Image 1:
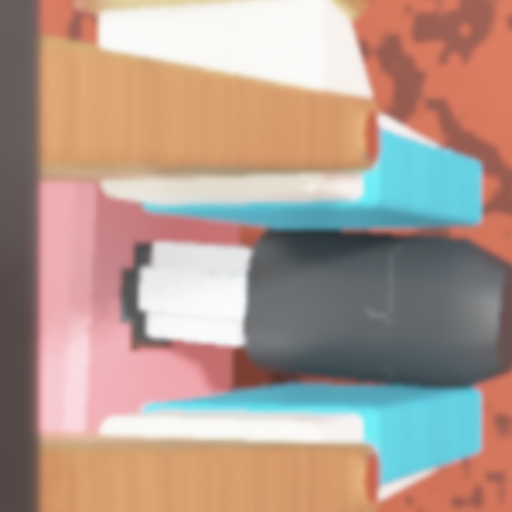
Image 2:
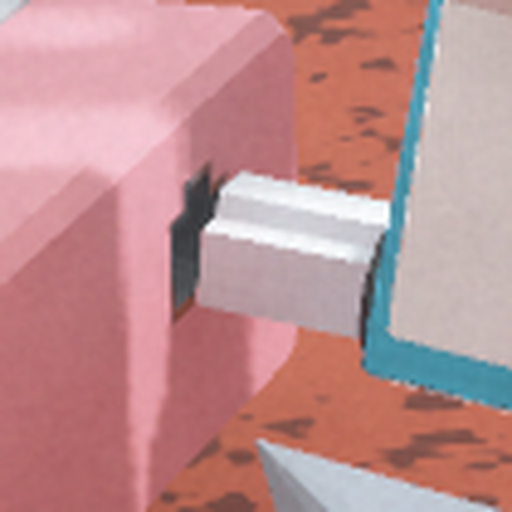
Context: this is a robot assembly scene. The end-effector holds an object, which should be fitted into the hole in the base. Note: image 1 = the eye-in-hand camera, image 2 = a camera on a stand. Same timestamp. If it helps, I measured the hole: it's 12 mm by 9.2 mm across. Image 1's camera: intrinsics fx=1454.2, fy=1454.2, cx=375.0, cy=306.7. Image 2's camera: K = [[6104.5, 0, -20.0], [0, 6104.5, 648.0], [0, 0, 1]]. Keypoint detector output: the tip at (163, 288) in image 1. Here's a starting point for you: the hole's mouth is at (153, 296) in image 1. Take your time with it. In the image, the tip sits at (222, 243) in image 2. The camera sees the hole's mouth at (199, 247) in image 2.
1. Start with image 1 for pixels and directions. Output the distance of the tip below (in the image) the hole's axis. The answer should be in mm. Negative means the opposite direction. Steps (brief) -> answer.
Tip at (163, 288), hole at (153, 296)
Gap along the axis ≈ 1.6 mm
Pushed straight in, it lands at (153, 287)
Its miss has a component of 8.7 px up in the image
Scale that way ≈ 7.86 px/mm
Offset = 8.7 / 7.86 = 1.1 mm
So: -1.1

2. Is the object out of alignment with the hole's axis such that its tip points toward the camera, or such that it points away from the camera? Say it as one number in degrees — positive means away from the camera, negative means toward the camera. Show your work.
Tip at (163, 288)
30 mm back along its center line: (378, 307)
If it were straight, that would be at (366, 302)
The difference has a component of 13.2 px away from the camera
At about 4.32 px/mm, that's 13.2 / 4.32 = 3.1 mm
Its back end leans asin(3.1 / 30) = 6° that way, so its tip points toward the camera
So: -6

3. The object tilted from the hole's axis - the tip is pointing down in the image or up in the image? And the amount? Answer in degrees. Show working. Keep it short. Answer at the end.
Tip at (163, 288)
30 mm back along its center line: (378, 307)
If it were straight, that would be at (366, 302)
The difference has a component of 4.2 px down in the image
At about 8.53 px/mm, that's 4.2 / 8.53 = 0.5 mm
Its back end leans asin(0.5 / 30) = 1° that way, so its tip points up in the image
So: up, 1°

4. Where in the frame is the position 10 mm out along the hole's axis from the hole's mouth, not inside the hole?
(217, 301)

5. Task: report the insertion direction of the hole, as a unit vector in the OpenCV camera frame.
[-0.86, -0.06, 0.51]

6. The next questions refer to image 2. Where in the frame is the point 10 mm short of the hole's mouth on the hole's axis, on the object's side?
(314, 258)

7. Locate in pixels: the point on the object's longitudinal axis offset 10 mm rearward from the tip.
(336, 267)

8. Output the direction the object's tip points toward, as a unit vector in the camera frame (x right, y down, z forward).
[-0.92, -0.21, 0.33]

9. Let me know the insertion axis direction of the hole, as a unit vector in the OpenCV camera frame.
[-0.93, -0.11, 0.35]

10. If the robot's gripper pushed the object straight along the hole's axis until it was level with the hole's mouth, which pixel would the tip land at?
(203, 242)
